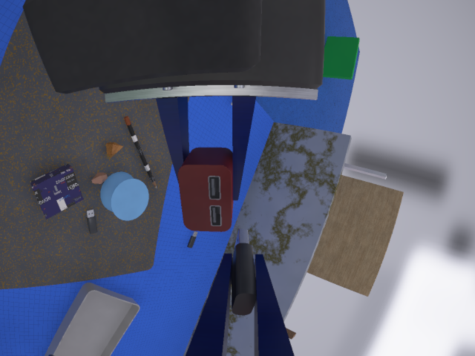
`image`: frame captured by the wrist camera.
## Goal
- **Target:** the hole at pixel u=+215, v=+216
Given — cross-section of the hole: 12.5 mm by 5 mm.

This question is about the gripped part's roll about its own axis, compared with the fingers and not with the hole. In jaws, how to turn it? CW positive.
-10°
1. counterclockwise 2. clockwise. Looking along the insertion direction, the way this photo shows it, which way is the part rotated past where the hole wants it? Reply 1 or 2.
2
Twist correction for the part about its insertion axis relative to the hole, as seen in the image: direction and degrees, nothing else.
counterclockwise 10°
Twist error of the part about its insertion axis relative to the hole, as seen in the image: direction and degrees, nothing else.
clockwise 10°
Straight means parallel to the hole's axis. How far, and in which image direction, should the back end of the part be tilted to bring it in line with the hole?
2° to the left
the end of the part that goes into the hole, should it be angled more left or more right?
right
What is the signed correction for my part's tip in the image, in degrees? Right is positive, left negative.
2°
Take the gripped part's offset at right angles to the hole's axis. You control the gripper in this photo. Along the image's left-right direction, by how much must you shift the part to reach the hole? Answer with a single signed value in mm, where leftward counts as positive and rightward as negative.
+14.2 mm
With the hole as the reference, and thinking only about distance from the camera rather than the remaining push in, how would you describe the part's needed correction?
Closer to the camera
